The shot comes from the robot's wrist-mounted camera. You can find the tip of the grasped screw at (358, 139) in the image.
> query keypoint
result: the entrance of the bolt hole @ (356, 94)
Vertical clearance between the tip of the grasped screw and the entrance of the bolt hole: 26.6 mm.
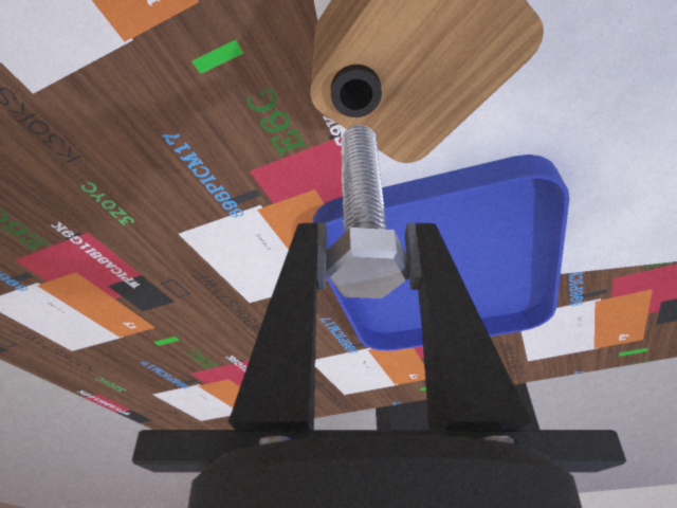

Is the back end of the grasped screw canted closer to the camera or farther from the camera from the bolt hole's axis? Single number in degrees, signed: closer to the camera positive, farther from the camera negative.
0
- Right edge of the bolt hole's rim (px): (372, 93)
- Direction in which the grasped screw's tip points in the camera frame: [-0.01, -0.76, 0.65]
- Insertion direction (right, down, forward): [0.00, -0.75, 0.66]
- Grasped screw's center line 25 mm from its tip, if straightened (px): (361, 187)
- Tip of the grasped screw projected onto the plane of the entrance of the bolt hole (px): (356, 98)
